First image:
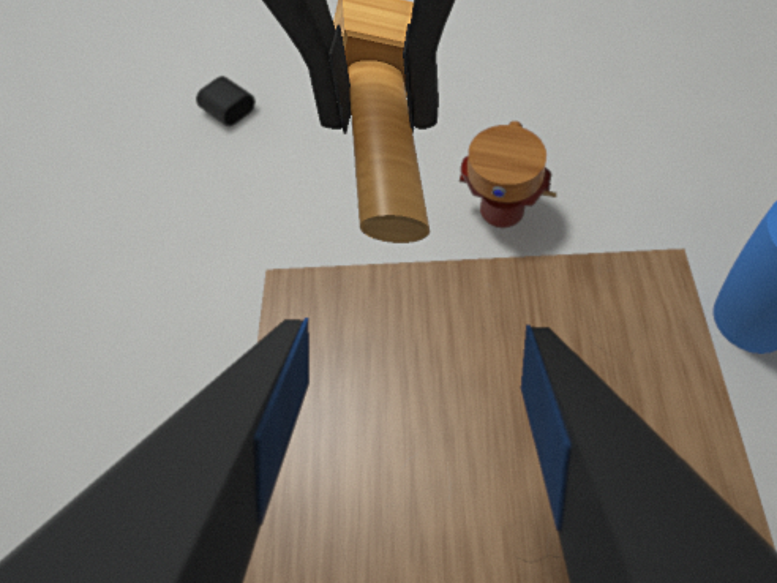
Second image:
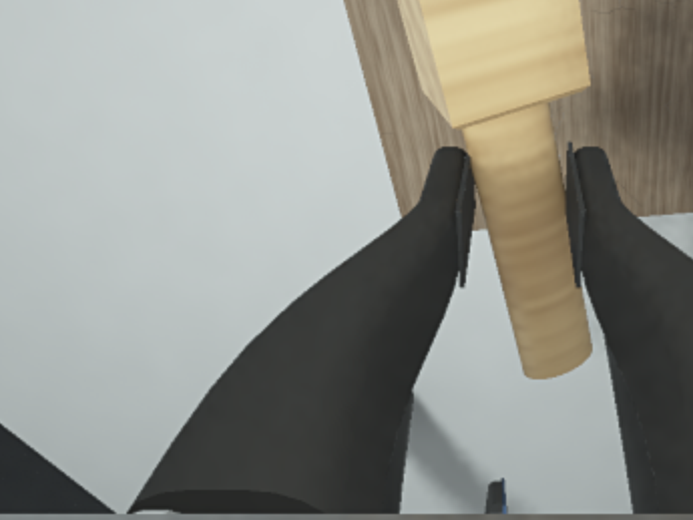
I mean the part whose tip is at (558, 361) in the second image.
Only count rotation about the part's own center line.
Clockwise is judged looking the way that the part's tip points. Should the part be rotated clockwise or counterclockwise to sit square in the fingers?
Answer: clockwise

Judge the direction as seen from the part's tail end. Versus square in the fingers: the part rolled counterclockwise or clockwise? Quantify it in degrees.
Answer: counterclockwise, 21 degrees

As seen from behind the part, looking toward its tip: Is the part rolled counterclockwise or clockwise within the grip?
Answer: counterclockwise

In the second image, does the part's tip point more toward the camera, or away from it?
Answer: away

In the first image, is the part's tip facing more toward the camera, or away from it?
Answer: toward

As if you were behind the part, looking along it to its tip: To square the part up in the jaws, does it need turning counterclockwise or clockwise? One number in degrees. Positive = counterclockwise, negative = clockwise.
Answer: -21
